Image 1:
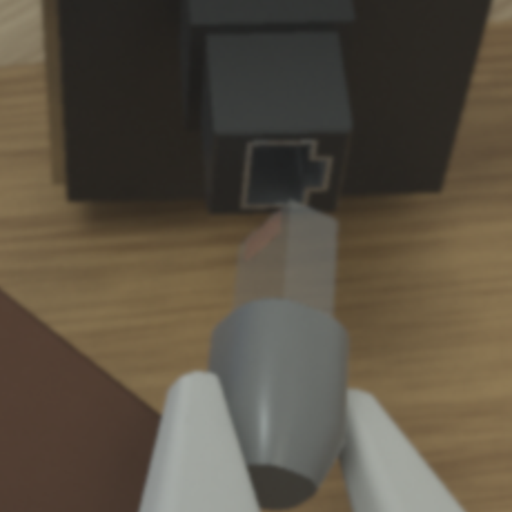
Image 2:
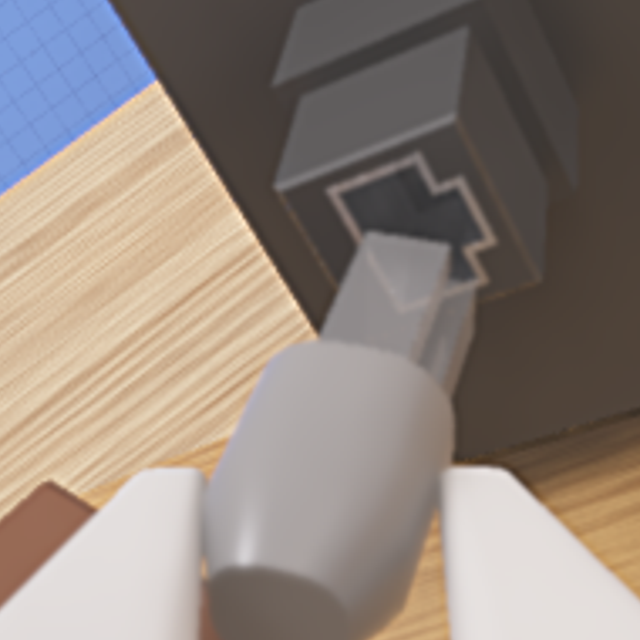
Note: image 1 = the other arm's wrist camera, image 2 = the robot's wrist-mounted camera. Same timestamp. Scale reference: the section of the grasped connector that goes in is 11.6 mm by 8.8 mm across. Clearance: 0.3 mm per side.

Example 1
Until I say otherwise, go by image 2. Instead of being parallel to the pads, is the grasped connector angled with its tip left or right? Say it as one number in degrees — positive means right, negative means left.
17
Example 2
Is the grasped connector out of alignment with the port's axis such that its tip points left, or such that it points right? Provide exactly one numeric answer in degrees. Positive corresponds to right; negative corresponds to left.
8
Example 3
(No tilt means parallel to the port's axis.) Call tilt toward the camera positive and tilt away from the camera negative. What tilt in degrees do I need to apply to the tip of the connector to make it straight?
-4°
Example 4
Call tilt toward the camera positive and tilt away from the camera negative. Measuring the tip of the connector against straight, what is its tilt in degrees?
+4°
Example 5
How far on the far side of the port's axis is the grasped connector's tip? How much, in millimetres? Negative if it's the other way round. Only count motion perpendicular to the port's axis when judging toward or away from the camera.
0.2
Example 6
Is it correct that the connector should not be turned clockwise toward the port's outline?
Yes
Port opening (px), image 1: (278, 175)
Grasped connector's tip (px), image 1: (287, 231)
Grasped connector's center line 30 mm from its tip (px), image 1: (270, 450)
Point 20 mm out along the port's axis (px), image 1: (293, 311)
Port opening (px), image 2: (408, 236)
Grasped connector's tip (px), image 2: (407, 296)
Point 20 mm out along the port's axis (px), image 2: (383, 383)
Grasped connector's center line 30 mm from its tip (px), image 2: (298, 568)
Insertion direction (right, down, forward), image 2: [0.14, -0.64, 0.76]
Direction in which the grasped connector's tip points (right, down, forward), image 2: [0.29, -0.66, 0.69]
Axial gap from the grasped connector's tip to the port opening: 8.3 mm
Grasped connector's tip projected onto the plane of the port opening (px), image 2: (416, 239)
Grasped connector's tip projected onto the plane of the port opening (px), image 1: (281, 177)
